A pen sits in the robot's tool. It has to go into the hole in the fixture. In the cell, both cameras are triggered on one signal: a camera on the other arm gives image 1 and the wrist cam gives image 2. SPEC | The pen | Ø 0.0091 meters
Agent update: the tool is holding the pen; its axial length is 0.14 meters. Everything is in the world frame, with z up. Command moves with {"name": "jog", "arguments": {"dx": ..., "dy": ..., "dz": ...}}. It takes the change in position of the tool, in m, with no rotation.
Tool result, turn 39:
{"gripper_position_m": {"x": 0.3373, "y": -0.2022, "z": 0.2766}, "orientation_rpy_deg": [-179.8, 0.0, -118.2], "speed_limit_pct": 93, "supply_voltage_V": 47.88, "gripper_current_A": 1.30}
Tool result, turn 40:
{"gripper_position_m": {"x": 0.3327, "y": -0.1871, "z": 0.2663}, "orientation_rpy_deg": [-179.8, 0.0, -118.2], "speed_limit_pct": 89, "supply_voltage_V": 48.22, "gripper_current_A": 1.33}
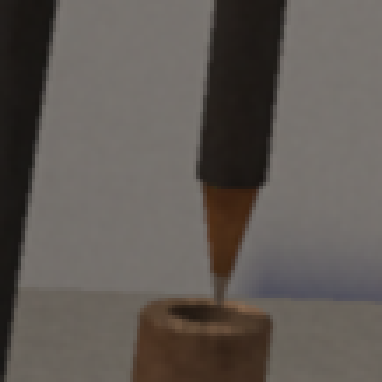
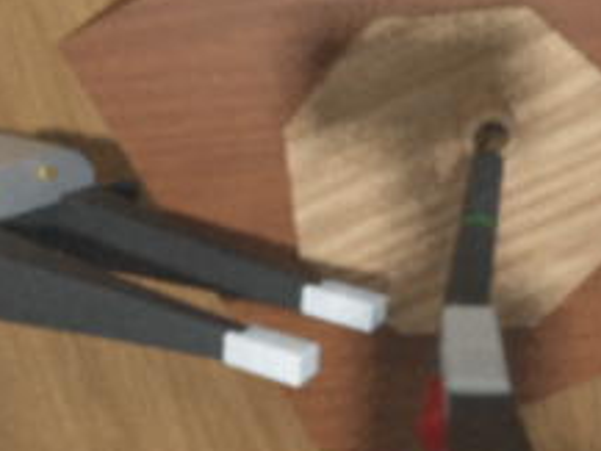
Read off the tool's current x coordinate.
0.3327
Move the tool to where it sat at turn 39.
{"name": "jog", "arguments": {"dx": 0.0046, "dy": -0.0151, "dz": 0.0103}}
